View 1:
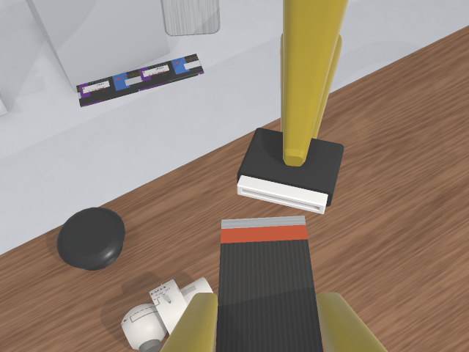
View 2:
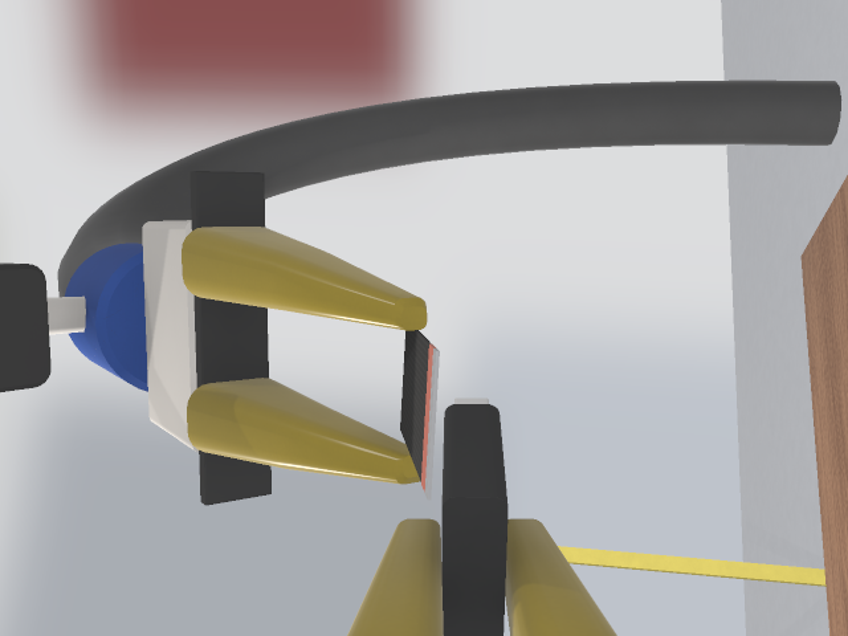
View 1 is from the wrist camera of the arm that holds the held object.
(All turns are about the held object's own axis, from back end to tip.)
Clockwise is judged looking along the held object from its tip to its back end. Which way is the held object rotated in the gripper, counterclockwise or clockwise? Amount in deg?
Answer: clockwise, 4°

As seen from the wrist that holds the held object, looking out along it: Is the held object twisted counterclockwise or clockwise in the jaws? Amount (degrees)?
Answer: counterclockwise, 4°

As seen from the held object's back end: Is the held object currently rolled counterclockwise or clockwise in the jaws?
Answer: counterclockwise

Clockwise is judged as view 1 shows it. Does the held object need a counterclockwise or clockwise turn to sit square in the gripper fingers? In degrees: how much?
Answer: clockwise, 4°

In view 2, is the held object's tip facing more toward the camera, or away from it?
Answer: toward
